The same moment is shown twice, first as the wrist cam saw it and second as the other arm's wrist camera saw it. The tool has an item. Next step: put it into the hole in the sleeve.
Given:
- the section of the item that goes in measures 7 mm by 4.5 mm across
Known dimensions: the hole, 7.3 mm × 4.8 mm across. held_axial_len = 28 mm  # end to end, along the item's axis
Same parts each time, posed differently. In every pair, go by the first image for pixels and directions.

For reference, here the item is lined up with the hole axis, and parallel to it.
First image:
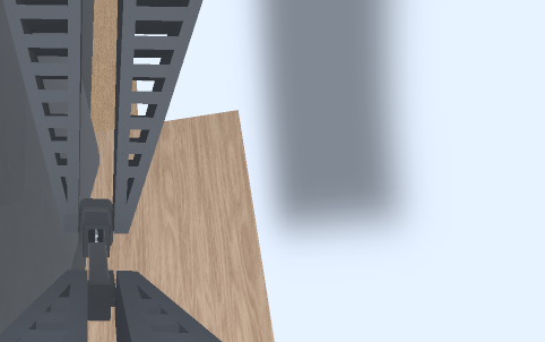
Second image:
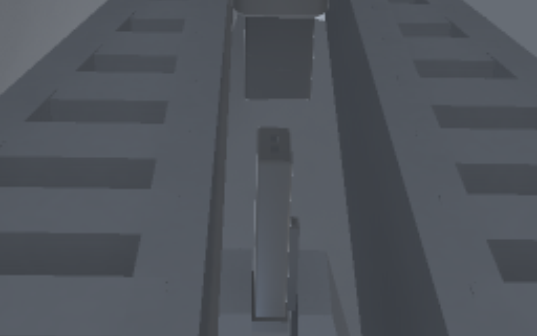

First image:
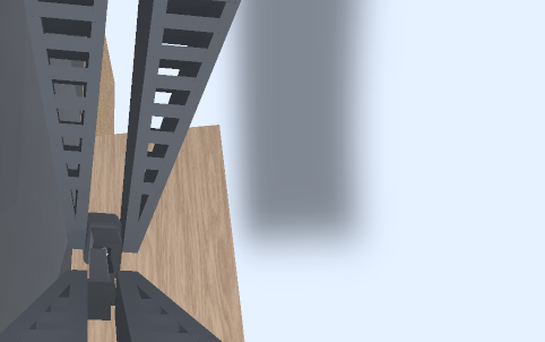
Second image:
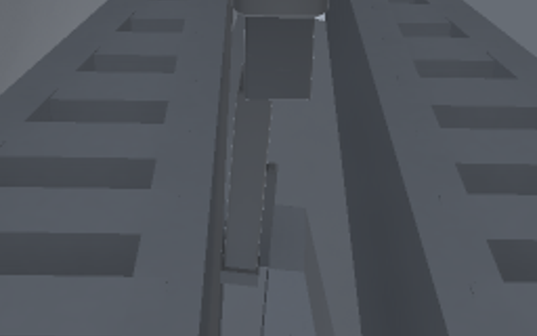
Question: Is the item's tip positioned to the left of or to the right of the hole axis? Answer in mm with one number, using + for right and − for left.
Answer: -2
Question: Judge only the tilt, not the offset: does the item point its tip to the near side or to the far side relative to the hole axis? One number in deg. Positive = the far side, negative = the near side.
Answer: 4
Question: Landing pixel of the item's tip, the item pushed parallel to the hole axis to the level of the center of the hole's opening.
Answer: (97, 259)

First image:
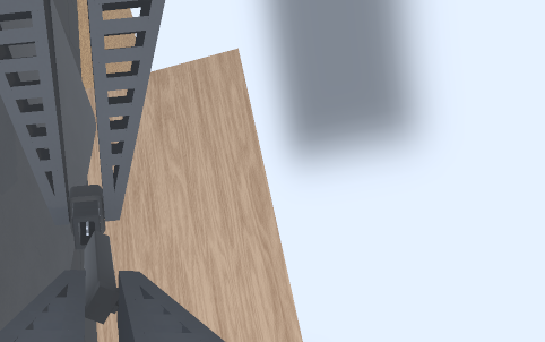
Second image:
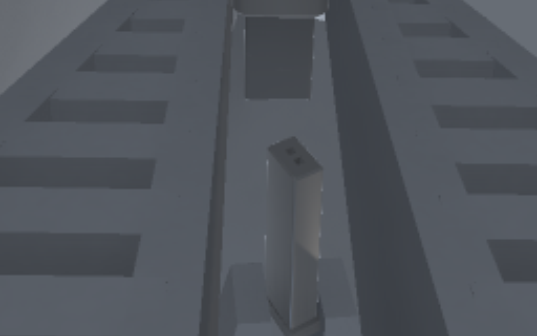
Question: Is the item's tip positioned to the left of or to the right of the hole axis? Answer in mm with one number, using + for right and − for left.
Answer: 2
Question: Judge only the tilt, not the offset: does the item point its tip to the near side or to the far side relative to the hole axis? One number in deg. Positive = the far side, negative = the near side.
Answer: -2
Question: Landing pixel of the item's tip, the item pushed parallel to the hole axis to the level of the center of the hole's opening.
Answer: (95, 227)

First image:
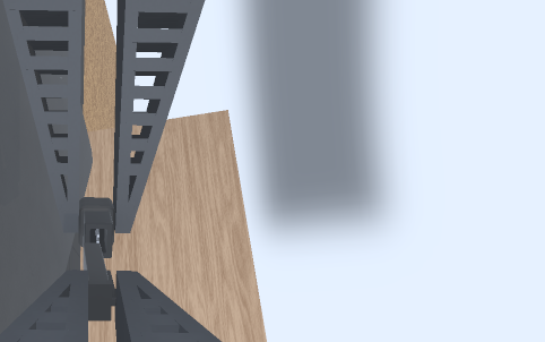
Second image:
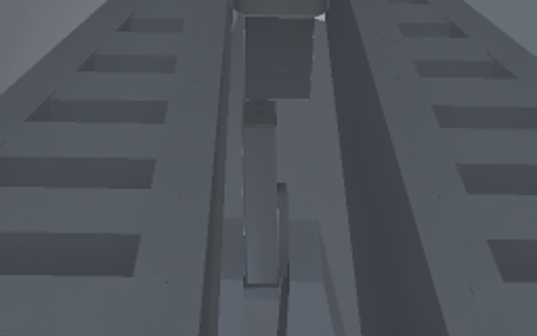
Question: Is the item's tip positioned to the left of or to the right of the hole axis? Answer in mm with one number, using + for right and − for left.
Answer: -2
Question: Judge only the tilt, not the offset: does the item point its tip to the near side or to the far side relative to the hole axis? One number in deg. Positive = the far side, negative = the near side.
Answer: 0
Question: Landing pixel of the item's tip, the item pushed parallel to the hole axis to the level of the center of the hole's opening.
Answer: (90, 246)

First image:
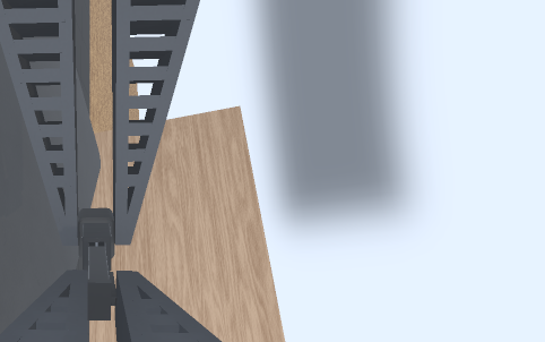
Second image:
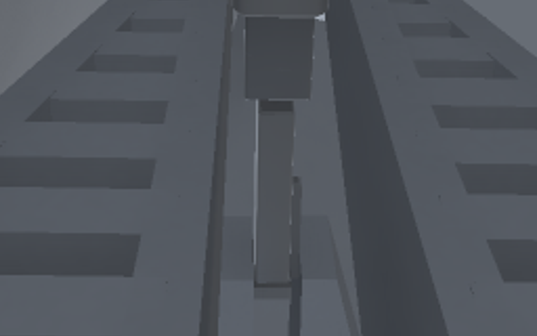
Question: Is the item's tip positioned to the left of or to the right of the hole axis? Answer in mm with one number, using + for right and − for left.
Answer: 0
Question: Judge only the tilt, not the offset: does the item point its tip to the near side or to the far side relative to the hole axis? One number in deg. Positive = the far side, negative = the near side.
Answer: 3
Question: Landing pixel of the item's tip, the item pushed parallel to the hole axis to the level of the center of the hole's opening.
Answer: (96, 254)

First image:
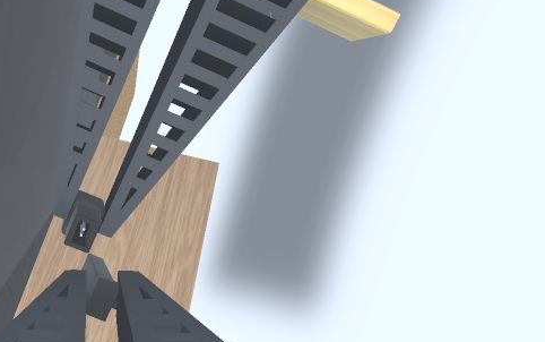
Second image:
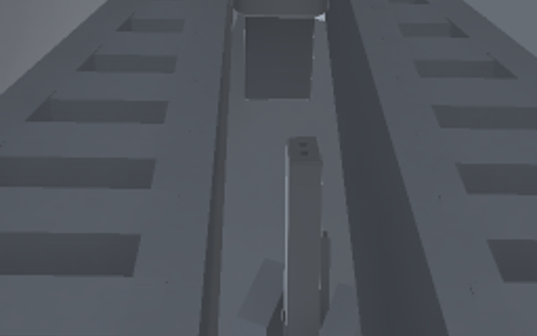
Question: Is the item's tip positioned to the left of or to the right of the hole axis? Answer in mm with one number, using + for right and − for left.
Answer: 3
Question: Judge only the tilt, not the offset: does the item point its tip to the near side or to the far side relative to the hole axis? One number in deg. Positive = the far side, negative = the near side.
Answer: 9
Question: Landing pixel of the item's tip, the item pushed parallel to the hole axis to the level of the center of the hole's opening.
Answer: (90, 249)
